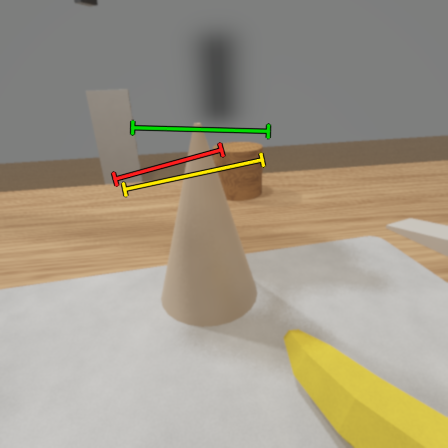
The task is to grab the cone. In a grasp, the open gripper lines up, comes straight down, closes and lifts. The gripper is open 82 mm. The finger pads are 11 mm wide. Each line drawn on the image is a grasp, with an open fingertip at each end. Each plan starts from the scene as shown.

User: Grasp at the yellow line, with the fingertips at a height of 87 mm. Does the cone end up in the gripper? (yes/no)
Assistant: no

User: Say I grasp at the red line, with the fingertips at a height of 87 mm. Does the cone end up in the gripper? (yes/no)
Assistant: no
